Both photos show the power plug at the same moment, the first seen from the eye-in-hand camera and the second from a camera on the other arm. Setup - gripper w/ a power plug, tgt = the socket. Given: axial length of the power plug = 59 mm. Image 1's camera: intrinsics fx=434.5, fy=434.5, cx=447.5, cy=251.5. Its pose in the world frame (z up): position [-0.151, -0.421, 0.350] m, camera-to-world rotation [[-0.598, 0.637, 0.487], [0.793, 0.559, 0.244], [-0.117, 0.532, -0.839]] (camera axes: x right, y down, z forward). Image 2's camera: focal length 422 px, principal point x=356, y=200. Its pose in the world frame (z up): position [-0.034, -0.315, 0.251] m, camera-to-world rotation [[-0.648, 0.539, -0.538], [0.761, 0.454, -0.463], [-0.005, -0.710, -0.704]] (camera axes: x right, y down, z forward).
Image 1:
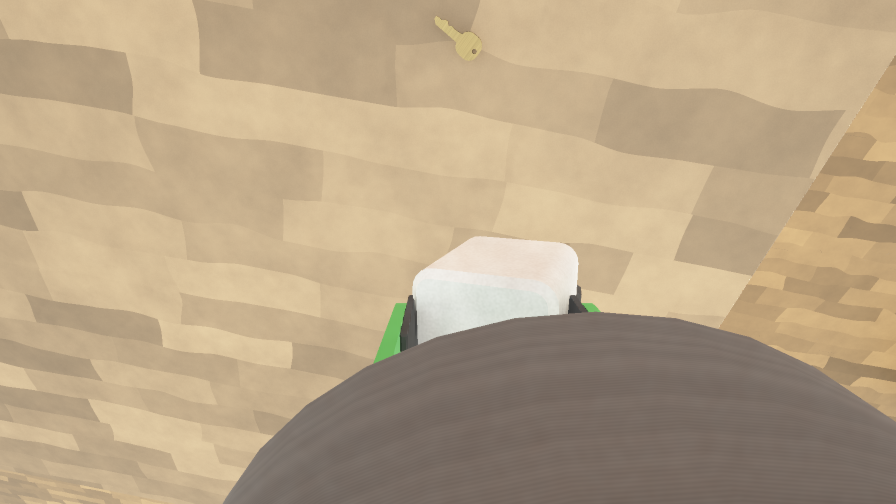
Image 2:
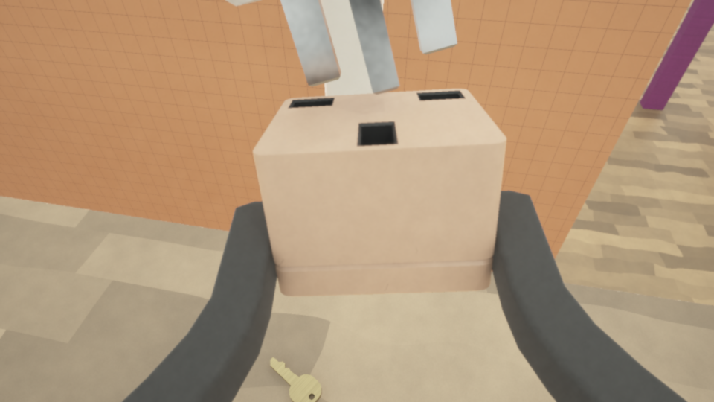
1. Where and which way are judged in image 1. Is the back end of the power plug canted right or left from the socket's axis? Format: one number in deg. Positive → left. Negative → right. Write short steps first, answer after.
Leading end at x=529, y=269
30 mm back along its center line: x=507, y=297
If it were straight, that would be at x=528, y=300
The difference has a component of 20.3 px left
At about 3.29 px/mm, that's 20.3 / 3.29 = 6.2 mm
Its back end leans asin(6.2 / 30) = 12° that way, so its leading end points right
Answer: +12
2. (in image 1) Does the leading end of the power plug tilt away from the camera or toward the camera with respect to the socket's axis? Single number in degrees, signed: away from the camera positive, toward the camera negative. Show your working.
Leading end at x=529, y=269
30 mm back along its center line: x=507, y=297
If it were straight, that would be at x=528, y=300
The difference has a component of 0.9 px toward the camera
At about 3.02 px/mm, that's 0.9 / 3.02 = 0.3 mm
Its back end leans asin(0.3 / 30) = 1° that way, so its leading end points away from the camera
Answer: +1
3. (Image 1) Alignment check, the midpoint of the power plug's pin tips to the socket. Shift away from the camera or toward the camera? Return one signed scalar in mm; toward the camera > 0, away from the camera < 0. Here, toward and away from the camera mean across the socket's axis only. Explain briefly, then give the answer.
Image 1: leading end at x=529, y=269, socket at x=523, y=292
Image 2: leading end at x=383, y=76, socket at x=376, y=116
Let g be the gap along the axis, d the offset away from image 1's camera, and s the offset to the right in image 1
s ≈ 1.6 mm
In image 1 it looks -8.5 mm out along the axis: 0.36 g + 0.93 d - 0.01 s = -8.5
In image 2 it looks 6.5 mm out along the axis: 0.95 g - 0.3 d = 6.5
Solving: g = 3.5 mm, d = -10.5 mm
Answer: -10.5
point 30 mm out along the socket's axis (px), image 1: x=521, y=326
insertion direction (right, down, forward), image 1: [0.19, -0.28, 0.94]
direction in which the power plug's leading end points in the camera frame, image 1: [0.38, -0.25, 0.89]
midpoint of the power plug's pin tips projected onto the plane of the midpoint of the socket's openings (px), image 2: x=384, y=97
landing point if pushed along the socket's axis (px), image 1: x=529, y=267
